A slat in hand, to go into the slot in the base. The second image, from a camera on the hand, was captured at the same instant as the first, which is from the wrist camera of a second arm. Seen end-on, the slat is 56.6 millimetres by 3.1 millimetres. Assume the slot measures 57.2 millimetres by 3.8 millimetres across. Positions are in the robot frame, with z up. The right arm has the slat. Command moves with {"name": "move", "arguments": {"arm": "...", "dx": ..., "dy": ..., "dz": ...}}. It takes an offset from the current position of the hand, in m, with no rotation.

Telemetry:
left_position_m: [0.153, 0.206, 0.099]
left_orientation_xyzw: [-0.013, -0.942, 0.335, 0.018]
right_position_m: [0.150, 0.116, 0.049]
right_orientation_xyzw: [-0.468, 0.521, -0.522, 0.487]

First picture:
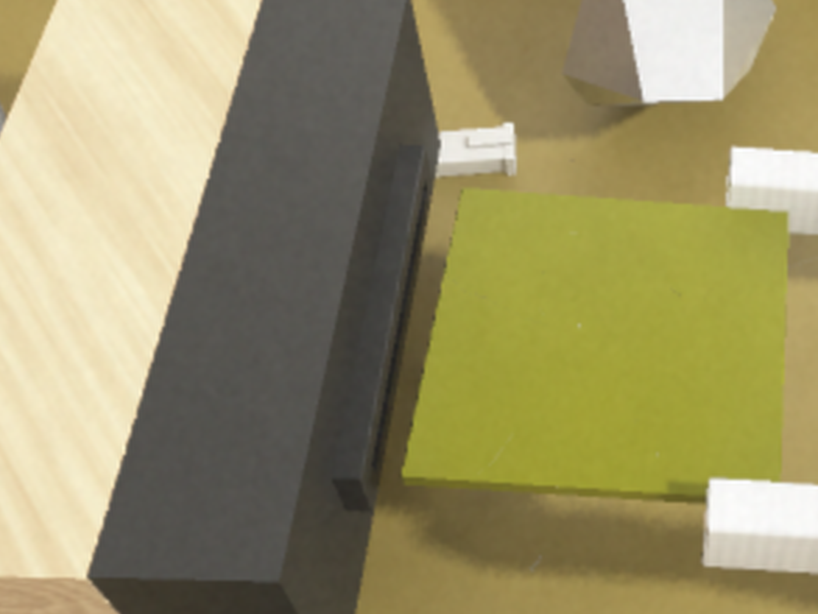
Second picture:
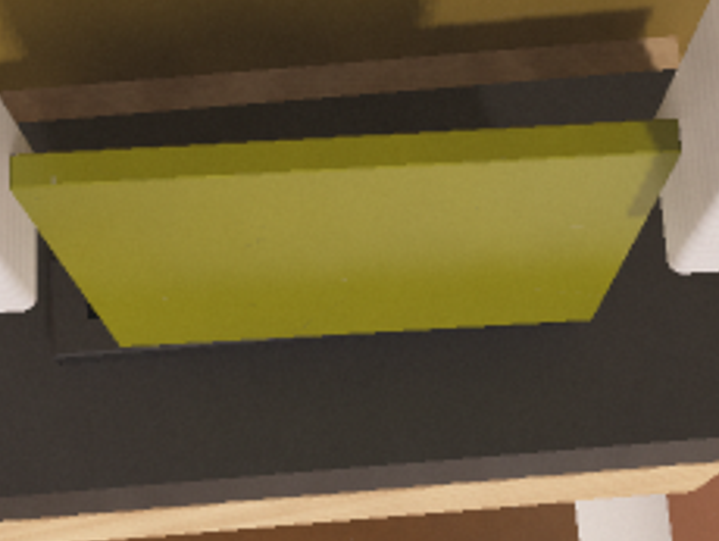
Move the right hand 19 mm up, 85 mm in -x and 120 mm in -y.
{"name": "move", "arguments": {"arm": "right", "dx": -0.085, "dy": -0.120, "dz": 0.019}}
